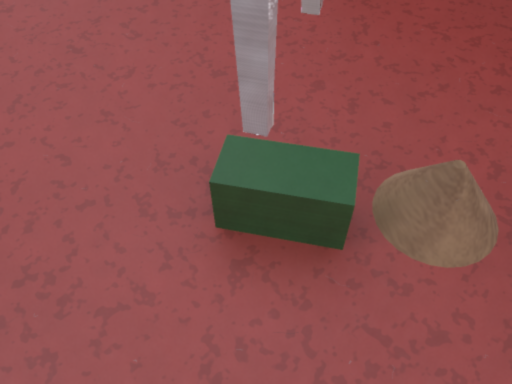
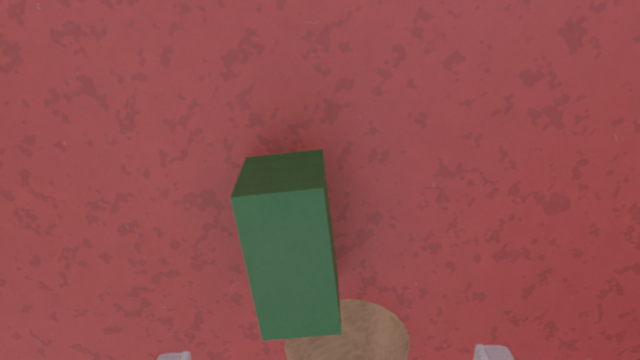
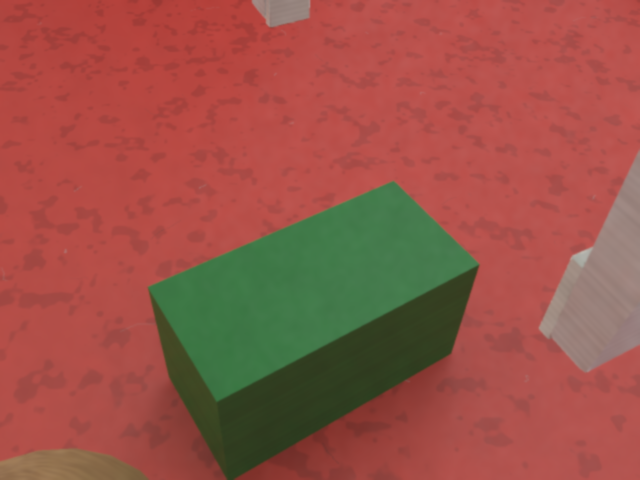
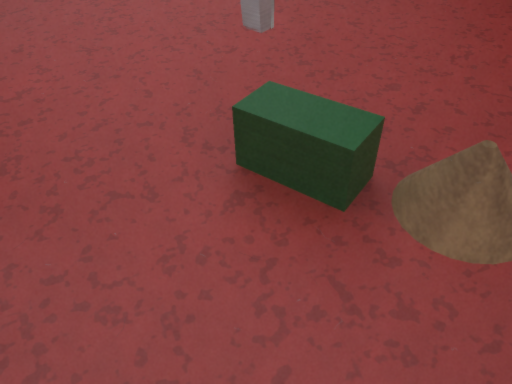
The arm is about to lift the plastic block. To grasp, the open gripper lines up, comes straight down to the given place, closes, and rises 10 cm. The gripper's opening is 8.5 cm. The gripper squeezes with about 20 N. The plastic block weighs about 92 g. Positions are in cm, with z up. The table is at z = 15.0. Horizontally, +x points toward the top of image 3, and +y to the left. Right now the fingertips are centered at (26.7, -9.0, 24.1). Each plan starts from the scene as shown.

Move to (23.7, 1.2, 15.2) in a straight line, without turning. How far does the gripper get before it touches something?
About 10.7 cm

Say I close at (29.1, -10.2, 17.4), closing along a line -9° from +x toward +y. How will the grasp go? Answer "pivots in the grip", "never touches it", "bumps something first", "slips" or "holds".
slips

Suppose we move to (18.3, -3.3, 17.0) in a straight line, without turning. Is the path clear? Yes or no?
No

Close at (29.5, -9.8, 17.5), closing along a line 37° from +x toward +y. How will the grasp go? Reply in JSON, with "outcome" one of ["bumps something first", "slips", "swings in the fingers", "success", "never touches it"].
{"outcome": "success"}

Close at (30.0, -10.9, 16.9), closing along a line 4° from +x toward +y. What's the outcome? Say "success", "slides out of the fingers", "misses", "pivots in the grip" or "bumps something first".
slides out of the fingers

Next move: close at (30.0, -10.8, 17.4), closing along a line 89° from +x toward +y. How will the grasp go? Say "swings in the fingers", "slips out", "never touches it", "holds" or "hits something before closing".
slips out

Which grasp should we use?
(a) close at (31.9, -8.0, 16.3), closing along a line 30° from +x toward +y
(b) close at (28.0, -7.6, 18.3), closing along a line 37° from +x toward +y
(b)
